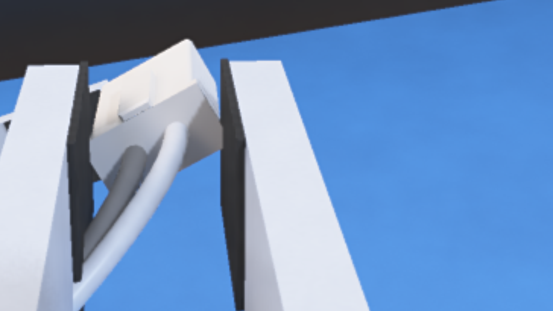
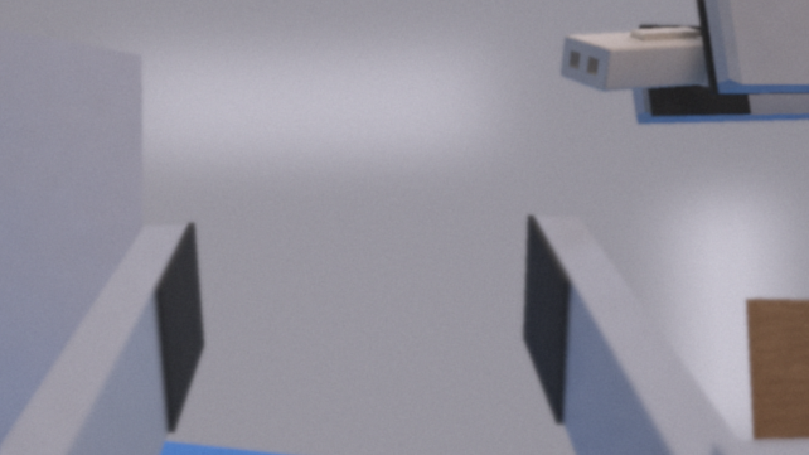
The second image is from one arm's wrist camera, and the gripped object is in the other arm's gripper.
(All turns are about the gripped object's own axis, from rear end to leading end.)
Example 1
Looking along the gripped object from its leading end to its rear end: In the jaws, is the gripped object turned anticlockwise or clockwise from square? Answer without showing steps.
Clockwise
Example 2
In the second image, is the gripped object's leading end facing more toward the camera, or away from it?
Toward
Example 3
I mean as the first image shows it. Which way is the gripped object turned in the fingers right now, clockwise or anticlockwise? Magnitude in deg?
Anticlockwise, 29 degrees
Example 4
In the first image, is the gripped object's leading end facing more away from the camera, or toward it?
Away
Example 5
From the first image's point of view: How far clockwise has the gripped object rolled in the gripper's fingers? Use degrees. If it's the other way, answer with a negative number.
-29
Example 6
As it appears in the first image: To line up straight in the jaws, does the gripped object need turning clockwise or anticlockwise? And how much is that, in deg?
Clockwise, 29 degrees
